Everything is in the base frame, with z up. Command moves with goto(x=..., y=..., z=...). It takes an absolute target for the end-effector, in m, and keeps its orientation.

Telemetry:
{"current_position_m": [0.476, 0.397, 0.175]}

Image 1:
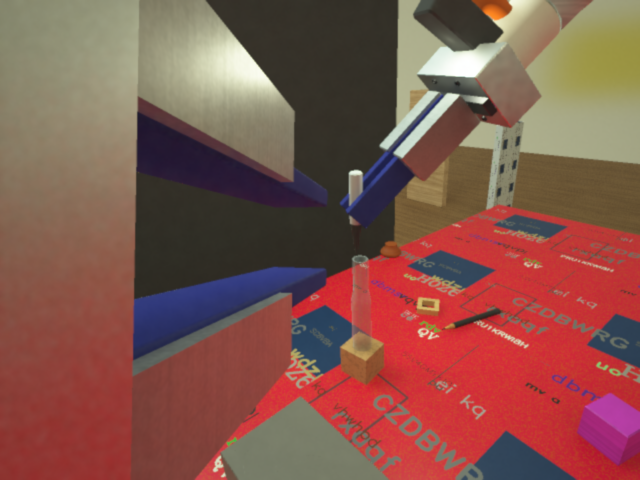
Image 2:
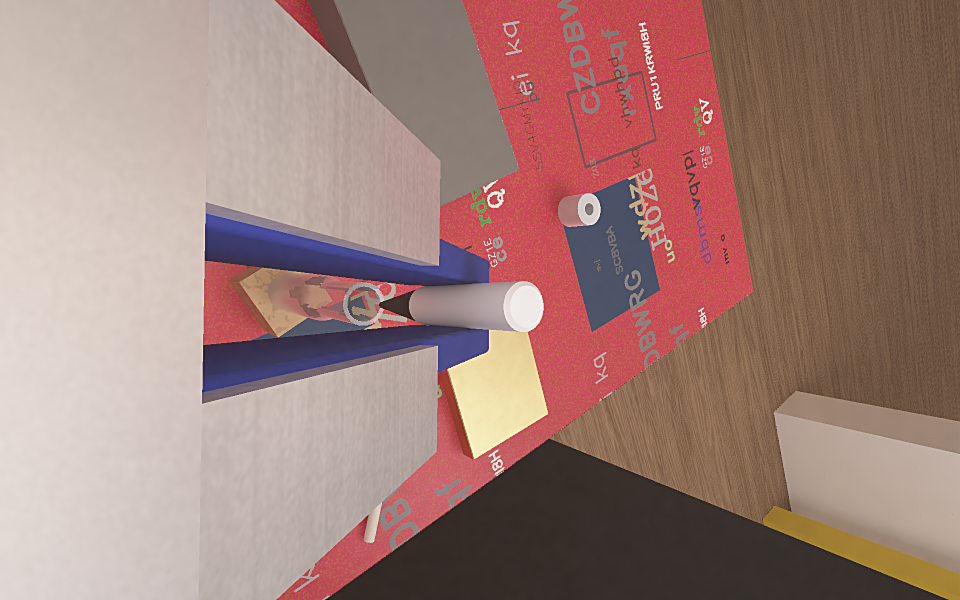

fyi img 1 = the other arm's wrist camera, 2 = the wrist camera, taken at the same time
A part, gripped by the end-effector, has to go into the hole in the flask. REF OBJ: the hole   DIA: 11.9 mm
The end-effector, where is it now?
[0.476, 0.397, 0.175]
